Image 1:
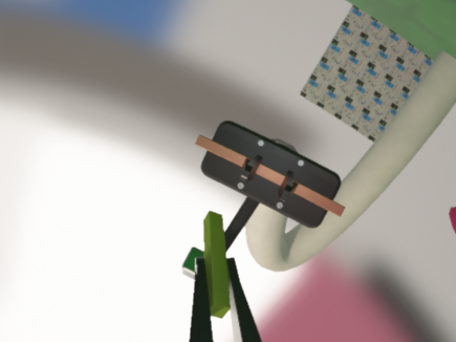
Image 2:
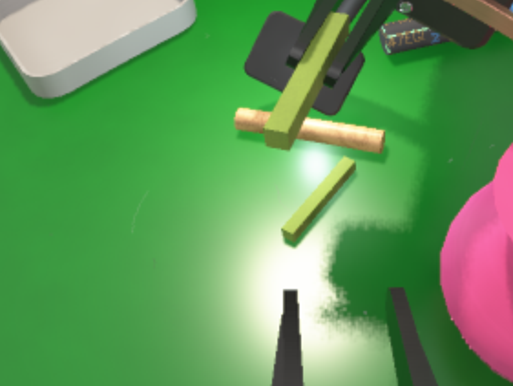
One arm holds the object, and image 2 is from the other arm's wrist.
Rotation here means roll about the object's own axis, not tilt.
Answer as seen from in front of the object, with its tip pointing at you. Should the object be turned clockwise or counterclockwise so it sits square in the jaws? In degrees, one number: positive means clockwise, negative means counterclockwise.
23
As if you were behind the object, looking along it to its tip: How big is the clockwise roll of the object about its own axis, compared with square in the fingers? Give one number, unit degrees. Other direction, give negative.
23
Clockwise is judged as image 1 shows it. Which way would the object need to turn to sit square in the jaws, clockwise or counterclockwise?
Counterclockwise
